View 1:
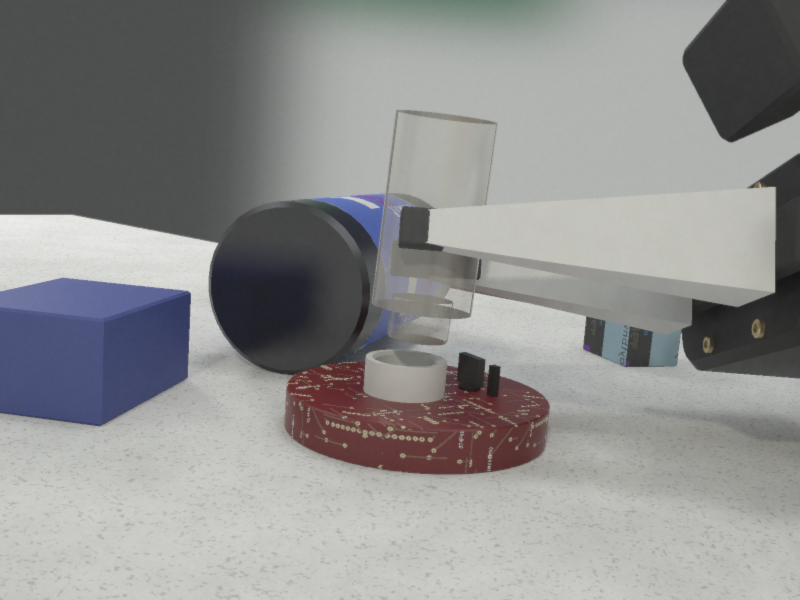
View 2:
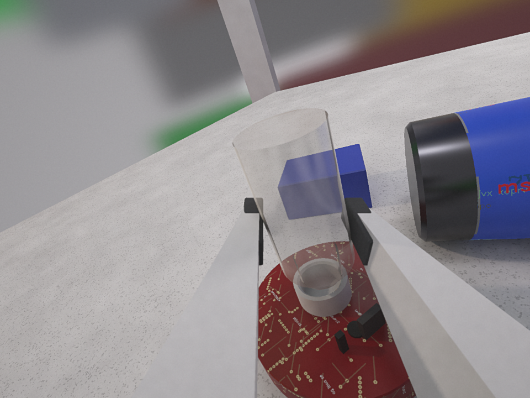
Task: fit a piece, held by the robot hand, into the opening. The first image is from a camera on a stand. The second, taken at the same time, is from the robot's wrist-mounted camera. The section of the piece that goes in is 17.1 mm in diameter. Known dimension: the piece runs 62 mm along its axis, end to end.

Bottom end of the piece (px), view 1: (417, 339)
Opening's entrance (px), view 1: (406, 358)
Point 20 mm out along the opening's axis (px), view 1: (412, 287)
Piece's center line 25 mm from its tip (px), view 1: (429, 250)
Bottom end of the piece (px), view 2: (320, 272)
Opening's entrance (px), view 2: (319, 277)
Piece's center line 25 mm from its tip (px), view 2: (307, 224)
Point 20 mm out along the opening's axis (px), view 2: (307, 241)
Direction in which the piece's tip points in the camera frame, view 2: [0.31, 0.82, 0.49]
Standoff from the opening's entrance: 5.4 mm
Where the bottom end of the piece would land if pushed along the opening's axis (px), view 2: (323, 281)
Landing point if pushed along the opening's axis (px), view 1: (415, 358)
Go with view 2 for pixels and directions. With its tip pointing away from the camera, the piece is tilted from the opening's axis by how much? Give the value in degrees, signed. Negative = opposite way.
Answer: 3
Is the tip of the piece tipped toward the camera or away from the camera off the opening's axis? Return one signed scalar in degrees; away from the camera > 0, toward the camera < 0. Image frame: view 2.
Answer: 3
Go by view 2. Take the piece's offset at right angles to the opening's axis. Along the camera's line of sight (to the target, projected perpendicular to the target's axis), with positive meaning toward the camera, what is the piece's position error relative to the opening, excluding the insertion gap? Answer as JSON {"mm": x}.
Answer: {"mm": 2.8}
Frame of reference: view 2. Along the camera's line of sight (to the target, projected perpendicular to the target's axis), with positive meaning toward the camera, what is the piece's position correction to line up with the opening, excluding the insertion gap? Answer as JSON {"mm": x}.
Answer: {"mm": -2.8}
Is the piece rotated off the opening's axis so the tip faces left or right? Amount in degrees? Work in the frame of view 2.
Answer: 1° left
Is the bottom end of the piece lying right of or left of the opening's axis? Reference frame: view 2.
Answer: Right
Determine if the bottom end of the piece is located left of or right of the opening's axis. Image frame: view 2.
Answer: Right
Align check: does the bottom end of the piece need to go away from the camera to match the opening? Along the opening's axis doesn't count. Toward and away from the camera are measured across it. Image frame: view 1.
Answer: No
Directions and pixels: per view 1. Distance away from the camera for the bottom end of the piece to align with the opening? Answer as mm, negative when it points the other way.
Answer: -1.6
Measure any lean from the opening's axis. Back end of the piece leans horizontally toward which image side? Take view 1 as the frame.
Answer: Right
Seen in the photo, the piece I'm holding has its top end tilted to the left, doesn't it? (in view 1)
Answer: No
